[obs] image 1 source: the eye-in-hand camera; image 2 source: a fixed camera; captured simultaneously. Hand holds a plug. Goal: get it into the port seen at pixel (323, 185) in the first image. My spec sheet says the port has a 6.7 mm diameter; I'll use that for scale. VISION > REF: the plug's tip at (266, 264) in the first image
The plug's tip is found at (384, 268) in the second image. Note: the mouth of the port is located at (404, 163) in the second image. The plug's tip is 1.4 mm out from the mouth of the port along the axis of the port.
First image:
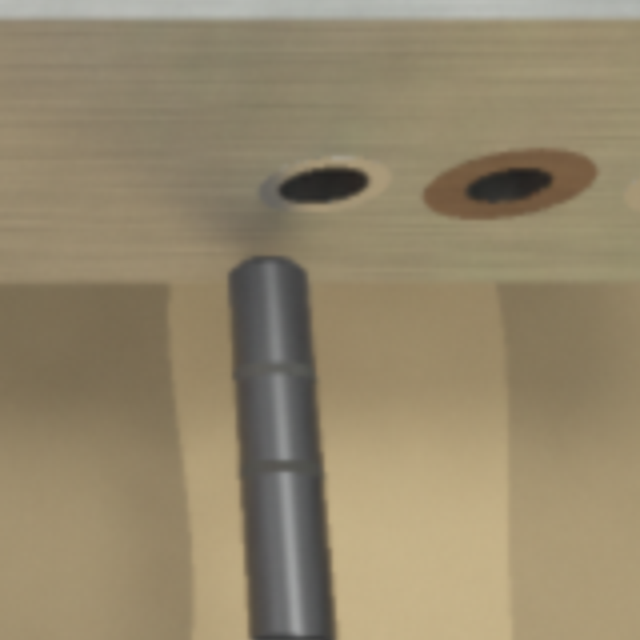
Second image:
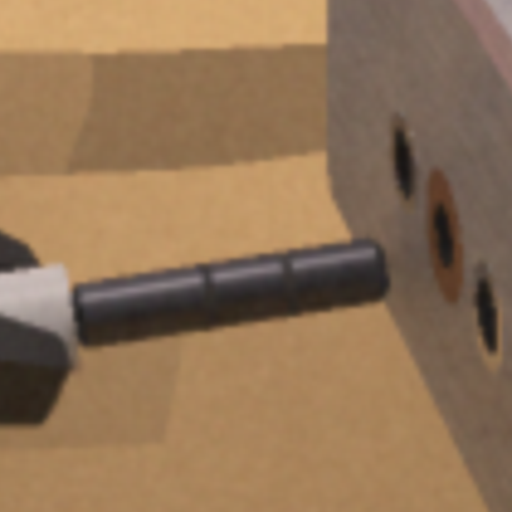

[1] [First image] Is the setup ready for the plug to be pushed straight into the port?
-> Not yet. Swing the plug's tail end 4° to the right and 3° toward the viewer, pivoting on its tip. Shift the plug 5.2 mm to the right and 10.8 mm toward the viewer. Then push it straight in.
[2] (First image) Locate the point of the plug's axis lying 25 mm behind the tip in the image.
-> (289, 583)
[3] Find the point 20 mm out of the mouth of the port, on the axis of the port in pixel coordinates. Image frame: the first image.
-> (369, 447)
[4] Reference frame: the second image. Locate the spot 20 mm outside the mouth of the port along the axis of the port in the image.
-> (191, 189)
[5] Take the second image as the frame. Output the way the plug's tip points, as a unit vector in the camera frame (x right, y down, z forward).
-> [0.98, -0.16, 0.08]
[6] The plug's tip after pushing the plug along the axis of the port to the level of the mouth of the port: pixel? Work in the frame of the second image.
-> (398, 266)
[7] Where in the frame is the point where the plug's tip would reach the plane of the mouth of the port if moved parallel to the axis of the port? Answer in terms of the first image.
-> (264, 248)
